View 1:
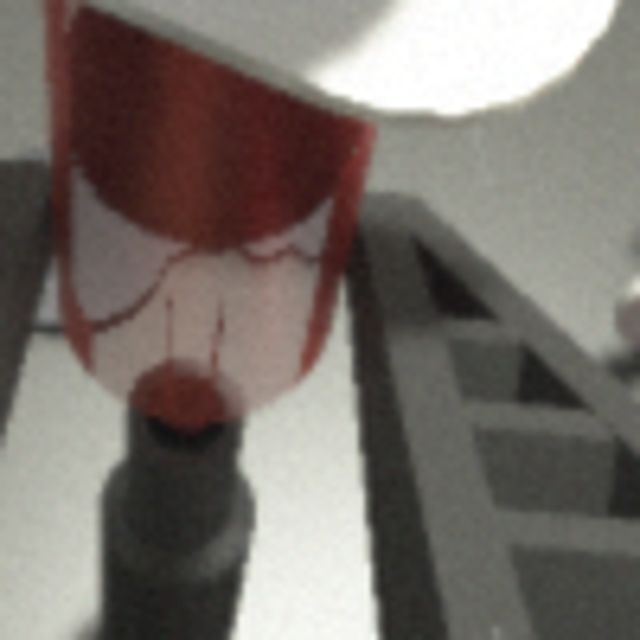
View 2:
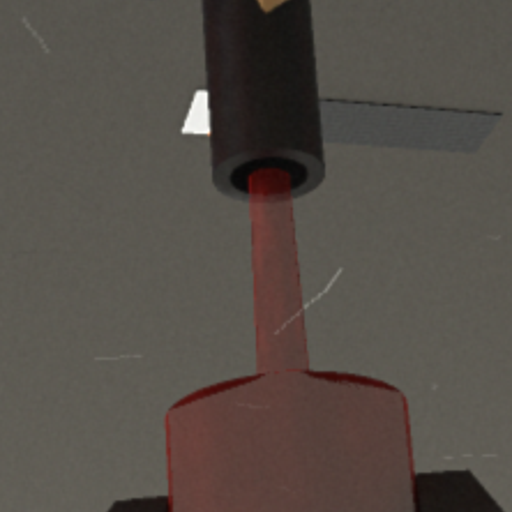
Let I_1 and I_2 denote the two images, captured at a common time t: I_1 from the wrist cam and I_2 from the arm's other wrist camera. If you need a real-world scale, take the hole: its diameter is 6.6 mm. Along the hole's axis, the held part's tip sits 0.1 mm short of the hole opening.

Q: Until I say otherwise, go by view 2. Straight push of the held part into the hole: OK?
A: Yes. It's lined up and straight, so guide it straight in.
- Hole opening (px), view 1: [186, 413]
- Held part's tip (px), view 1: [186, 412]
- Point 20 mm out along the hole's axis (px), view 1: [196, 300]
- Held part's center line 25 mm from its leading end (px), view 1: [199, 266]
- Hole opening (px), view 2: [268, 176]
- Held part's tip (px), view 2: [269, 178]
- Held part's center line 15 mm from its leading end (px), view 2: [281, 344]
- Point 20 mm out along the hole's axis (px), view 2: [285, 401]
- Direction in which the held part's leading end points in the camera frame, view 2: [-0.07, -0.94, 0.32]
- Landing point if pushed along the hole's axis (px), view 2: [268, 176]
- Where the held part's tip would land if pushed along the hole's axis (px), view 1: [186, 413]
